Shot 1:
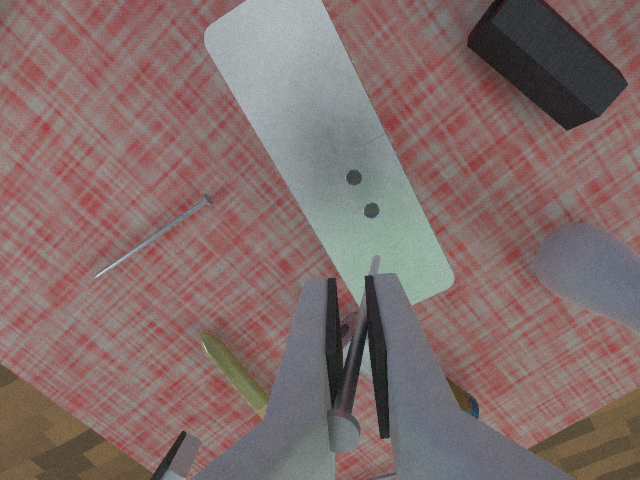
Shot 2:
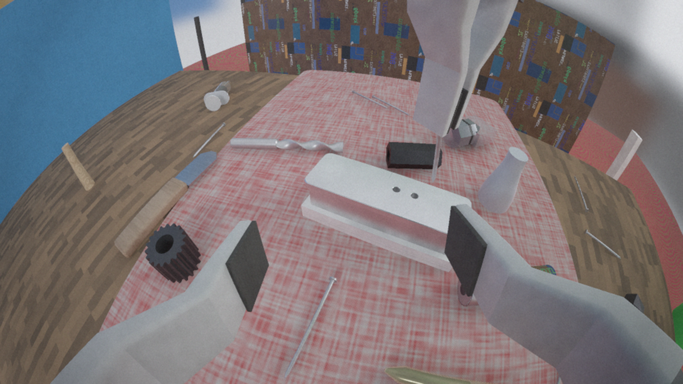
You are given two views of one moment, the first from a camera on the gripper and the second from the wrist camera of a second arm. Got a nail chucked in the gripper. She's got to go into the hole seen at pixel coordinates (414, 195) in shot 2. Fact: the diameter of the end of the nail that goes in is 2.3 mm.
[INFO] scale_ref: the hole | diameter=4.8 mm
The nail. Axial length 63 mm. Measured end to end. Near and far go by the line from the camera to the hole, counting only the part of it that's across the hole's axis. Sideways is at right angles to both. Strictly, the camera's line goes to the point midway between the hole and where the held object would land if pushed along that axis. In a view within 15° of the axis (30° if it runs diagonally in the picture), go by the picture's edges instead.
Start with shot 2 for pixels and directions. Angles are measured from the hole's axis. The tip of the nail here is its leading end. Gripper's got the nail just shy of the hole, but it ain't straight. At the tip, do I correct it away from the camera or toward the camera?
Toward
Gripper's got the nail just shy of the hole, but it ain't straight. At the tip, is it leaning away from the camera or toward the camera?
Away
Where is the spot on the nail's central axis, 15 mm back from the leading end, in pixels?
(436, 161)
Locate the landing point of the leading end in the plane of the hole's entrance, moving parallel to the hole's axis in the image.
(424, 203)
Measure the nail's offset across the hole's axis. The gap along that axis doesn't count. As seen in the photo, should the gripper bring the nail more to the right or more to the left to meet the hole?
It should bring it more to the left.
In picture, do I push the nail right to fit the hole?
No
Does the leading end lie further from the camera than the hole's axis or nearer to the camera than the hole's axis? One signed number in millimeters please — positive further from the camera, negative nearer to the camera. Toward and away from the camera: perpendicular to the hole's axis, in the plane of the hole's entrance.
-3
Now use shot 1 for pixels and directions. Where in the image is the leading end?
(377, 255)
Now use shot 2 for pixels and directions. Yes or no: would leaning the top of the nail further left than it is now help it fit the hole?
no
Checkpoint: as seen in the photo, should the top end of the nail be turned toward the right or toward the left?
right
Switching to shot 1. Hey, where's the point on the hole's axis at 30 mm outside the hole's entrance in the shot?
(382, 243)
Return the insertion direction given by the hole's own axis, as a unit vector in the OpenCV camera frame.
[0.01, -0.34, 0.94]
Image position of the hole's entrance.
(371, 210)
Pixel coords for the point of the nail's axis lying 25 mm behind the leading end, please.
(369, 292)
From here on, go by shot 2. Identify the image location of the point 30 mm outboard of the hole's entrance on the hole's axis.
(427, 155)
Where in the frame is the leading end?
(432, 182)
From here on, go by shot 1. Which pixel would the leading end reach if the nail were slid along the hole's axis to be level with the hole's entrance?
(372, 235)
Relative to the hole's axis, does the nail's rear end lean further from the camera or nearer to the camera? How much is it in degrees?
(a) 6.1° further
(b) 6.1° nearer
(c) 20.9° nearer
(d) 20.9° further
b
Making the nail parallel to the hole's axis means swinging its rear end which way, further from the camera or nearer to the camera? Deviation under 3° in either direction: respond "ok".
Further
